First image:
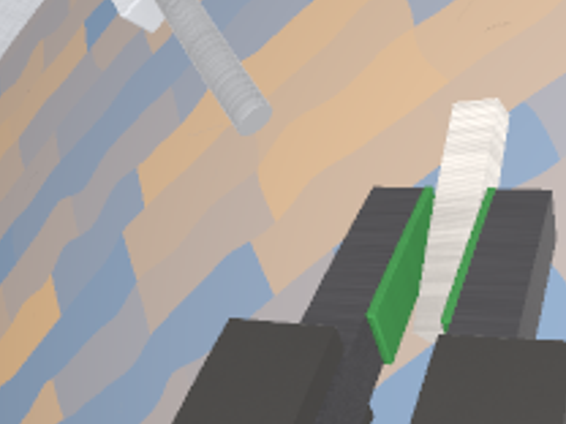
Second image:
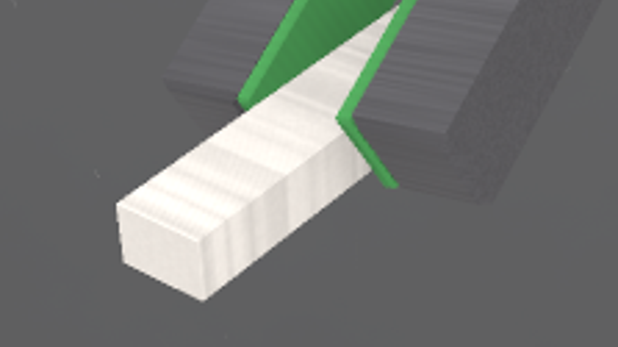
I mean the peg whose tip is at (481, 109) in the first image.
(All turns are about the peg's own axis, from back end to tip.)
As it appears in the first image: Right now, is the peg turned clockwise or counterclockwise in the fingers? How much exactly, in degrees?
Counterclockwise, 10°
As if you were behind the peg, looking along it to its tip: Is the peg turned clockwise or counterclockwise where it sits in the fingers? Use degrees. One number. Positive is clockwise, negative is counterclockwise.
-10
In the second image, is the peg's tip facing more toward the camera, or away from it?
Toward
